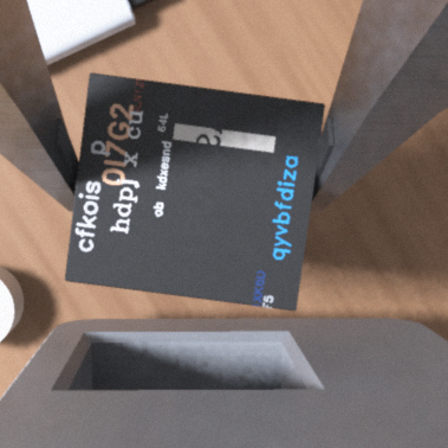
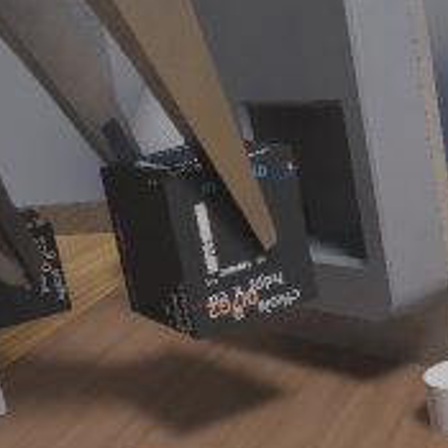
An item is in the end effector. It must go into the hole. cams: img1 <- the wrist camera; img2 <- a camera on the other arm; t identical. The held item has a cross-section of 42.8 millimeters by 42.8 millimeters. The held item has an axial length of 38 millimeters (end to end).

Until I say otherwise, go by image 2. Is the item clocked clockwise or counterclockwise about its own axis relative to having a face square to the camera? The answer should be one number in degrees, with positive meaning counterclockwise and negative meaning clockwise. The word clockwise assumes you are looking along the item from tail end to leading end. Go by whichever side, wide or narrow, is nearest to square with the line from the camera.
-14.9
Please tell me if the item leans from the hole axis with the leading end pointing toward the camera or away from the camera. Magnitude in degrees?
Toward, 7.4°
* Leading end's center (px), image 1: (182,280)
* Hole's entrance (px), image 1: (187,356)
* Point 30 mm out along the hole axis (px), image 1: (187,210)
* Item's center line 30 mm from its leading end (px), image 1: (200,137)
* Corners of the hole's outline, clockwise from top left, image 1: (91,333), (281,333), (311,386), (63,387)
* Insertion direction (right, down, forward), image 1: [0.00, 1.00, 0.08]
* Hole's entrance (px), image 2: (300,182)
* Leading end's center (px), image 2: (266,213)
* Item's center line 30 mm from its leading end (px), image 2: (172,243)
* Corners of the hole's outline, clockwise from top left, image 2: (242,108), (337,107), (363,262), (268,248)
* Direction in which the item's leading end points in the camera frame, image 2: [0.84, -0.30, 0.45]
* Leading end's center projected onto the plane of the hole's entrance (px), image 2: (306,199)
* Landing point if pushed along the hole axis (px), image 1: (182,350)
